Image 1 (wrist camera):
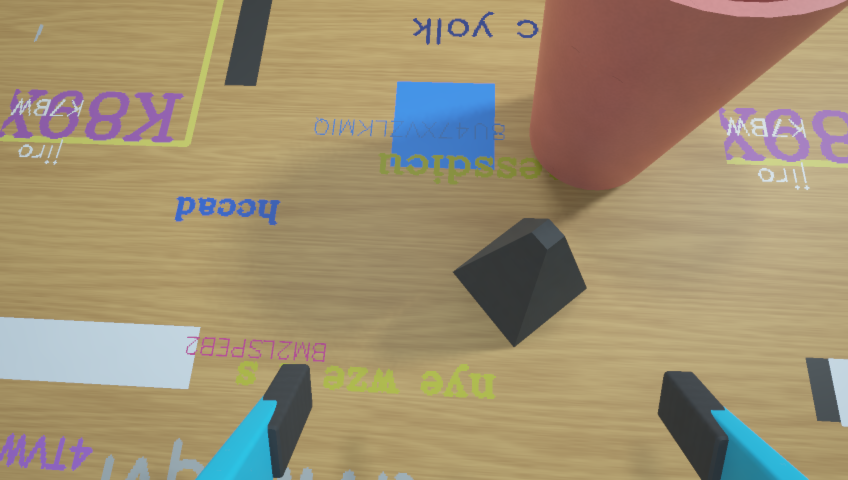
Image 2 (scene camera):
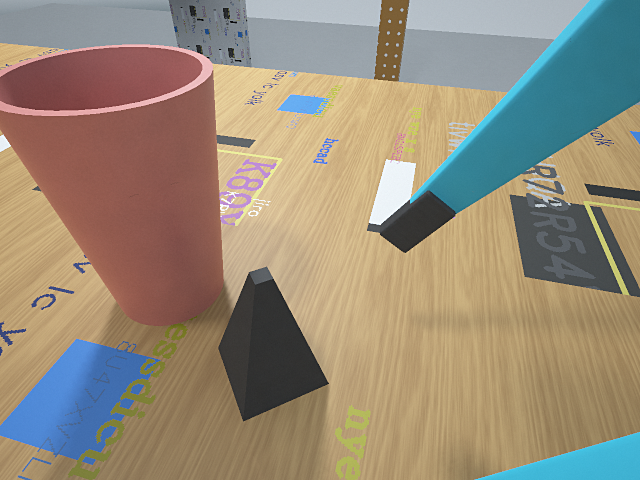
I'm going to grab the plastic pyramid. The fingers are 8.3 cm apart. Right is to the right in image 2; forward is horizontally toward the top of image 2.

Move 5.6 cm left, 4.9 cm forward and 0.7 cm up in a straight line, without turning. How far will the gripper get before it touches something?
All the way
